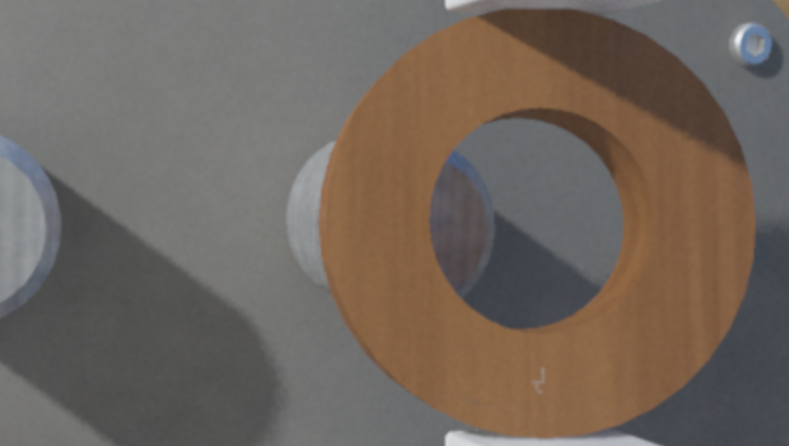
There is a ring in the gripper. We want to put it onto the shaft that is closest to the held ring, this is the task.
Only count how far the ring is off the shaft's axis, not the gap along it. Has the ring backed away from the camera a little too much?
Yes
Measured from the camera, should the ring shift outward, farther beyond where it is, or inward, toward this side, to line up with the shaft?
Inward
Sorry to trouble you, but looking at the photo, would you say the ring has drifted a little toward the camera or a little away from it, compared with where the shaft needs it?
away
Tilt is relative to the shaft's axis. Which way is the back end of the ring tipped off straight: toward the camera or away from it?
The back end is tipped toward the camera.
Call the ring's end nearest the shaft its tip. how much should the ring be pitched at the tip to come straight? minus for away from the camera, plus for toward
+17°
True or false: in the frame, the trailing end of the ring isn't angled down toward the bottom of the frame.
True
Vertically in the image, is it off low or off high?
High
